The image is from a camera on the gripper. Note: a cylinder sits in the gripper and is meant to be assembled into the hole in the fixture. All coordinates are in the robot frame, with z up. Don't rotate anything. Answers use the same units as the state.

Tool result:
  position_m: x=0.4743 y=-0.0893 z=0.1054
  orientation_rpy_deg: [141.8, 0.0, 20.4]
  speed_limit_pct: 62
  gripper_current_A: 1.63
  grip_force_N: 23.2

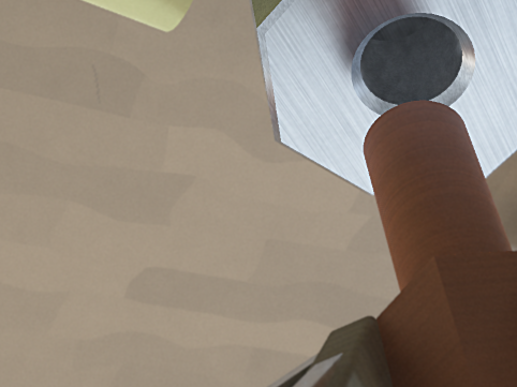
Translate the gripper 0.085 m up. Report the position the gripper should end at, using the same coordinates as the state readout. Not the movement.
x=0.4743 y=-0.0893 z=0.1904
